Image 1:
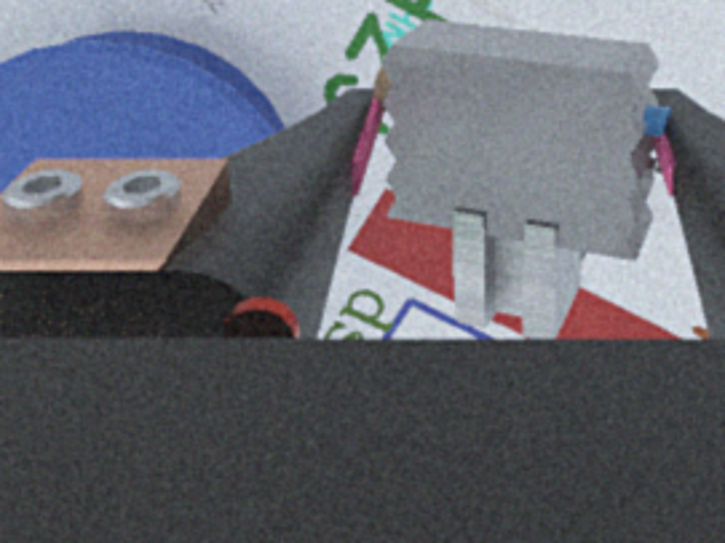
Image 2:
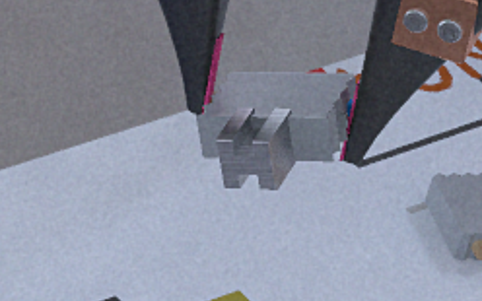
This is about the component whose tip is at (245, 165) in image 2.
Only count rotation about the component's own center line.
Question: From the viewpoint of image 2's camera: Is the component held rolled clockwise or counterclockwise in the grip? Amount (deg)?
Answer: counterclockwise, 18.6 degrees
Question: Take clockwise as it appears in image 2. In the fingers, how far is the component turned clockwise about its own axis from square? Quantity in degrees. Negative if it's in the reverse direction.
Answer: -18.6
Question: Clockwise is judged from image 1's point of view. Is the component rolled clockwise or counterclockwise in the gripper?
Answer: clockwise
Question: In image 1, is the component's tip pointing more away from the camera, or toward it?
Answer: away
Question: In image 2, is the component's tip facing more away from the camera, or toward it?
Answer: toward
